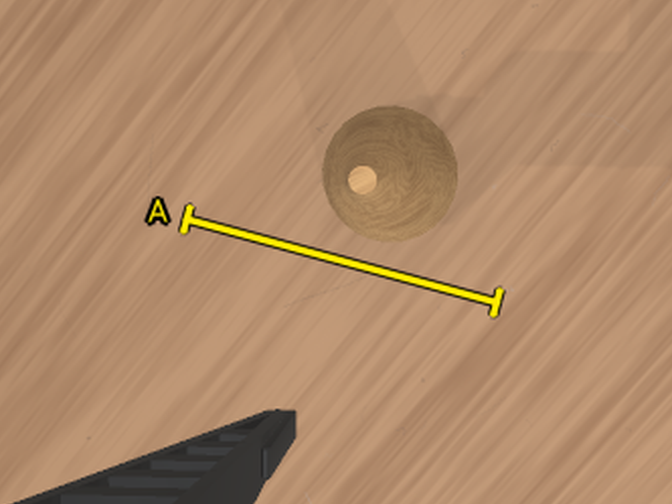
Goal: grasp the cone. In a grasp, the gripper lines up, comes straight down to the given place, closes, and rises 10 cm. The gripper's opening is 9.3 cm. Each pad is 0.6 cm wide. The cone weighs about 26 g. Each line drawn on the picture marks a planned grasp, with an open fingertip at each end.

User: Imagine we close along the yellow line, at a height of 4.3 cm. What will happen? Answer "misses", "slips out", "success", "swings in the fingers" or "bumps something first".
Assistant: misses
